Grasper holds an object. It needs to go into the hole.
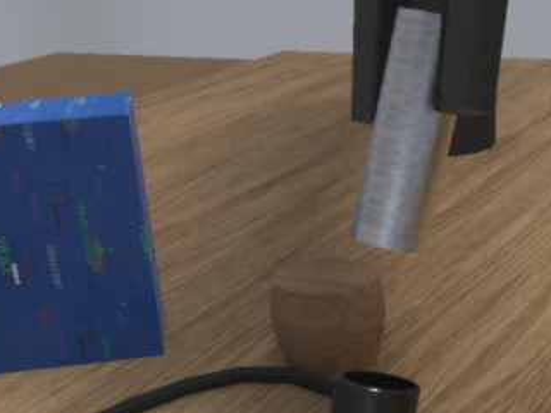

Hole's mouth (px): [378, 380]
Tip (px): [387, 243]
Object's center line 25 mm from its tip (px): [411, 138]
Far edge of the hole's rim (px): [379, 373]
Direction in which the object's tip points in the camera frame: [-0.20, 0.93, 0.30]
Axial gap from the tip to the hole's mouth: 0.0342 m
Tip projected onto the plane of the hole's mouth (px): [366, 380]
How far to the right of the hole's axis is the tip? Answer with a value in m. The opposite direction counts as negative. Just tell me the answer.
-0.0030
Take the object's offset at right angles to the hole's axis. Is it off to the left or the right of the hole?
left
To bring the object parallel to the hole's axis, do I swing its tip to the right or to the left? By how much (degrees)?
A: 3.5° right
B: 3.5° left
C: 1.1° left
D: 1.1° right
A
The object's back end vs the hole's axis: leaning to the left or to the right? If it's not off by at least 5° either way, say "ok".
ok
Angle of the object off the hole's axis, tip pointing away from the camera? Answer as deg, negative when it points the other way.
+3.5
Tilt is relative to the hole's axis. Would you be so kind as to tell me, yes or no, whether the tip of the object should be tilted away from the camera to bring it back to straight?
No
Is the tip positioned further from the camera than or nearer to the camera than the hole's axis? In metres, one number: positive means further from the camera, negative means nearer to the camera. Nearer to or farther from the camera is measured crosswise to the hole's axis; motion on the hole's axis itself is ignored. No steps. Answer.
-0.0025
